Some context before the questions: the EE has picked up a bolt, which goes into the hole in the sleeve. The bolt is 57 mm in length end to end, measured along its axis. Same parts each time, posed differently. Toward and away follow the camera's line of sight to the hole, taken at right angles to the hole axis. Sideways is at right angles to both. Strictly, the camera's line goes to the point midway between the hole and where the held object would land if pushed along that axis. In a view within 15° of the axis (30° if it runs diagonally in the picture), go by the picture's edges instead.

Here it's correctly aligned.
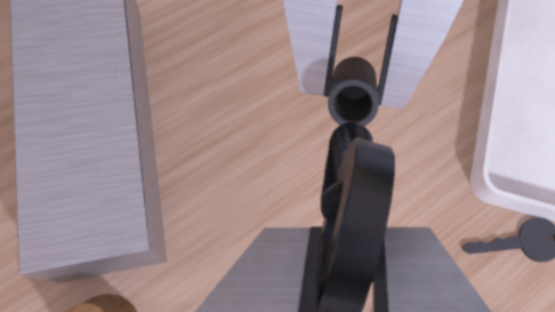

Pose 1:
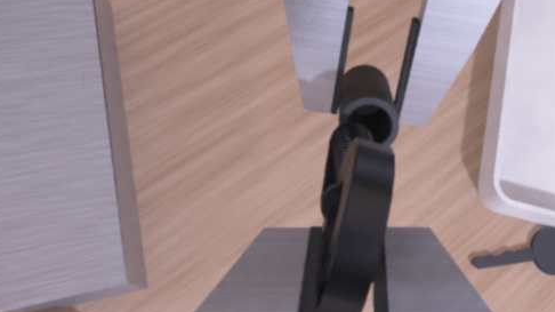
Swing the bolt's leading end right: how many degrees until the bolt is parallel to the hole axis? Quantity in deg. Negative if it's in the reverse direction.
-2
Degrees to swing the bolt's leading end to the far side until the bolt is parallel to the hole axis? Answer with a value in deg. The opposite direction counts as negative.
-2
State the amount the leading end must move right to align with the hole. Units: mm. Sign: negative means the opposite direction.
4
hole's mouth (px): [368, 126]

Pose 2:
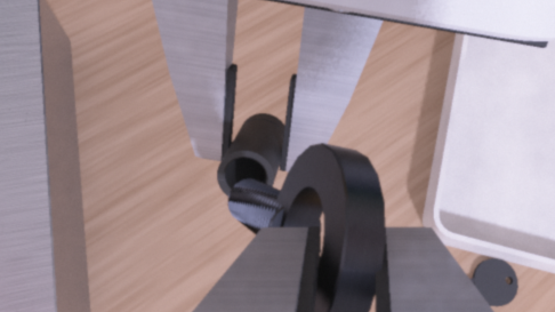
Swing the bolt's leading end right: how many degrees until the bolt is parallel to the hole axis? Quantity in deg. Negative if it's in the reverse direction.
17
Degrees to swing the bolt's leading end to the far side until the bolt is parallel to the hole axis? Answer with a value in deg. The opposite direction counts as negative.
-25
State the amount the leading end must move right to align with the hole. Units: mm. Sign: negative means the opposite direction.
-3
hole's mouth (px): [245, 177]

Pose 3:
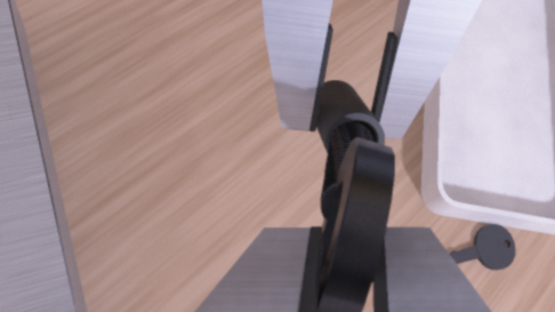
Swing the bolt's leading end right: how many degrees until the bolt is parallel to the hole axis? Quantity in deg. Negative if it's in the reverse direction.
-11
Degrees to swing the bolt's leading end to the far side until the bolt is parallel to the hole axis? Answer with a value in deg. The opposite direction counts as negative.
-6
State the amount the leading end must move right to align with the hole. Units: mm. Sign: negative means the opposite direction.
1
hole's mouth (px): [355, 142]

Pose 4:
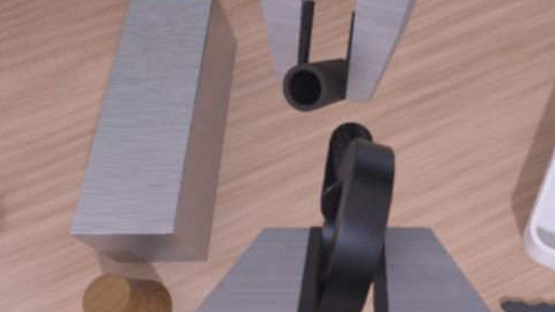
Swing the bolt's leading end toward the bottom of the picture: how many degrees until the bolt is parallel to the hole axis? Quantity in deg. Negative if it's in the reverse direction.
16
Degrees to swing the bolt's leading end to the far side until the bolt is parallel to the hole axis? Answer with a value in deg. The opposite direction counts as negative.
-14
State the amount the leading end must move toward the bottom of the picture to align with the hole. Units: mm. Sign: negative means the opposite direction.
-17
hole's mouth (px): [304, 88]
